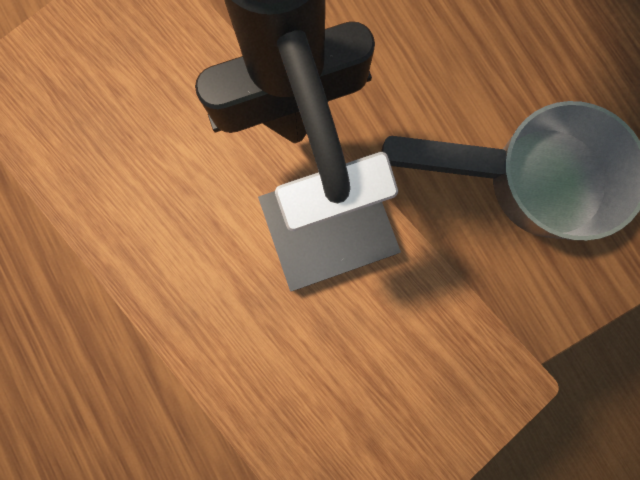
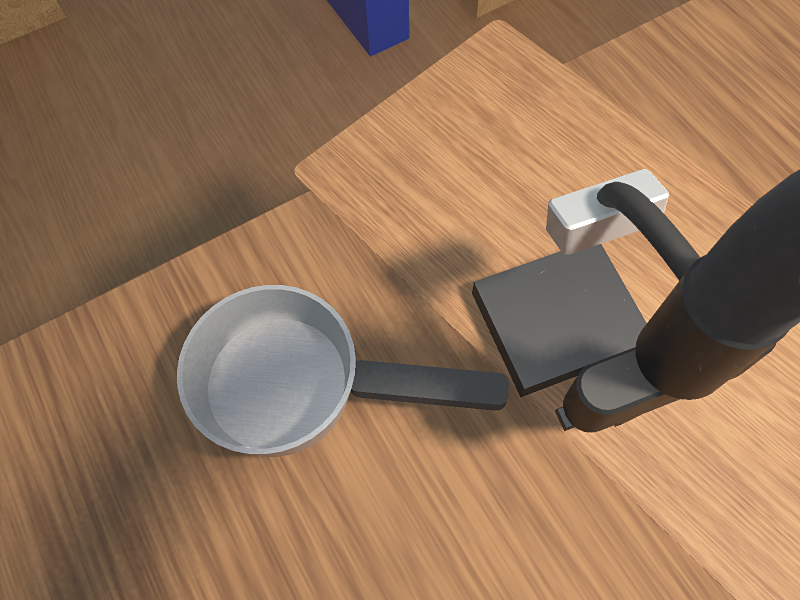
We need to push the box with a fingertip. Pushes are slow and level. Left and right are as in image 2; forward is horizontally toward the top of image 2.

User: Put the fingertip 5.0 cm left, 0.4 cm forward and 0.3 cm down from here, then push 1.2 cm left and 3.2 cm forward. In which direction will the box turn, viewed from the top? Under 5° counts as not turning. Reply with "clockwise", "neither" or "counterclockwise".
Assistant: clockwise
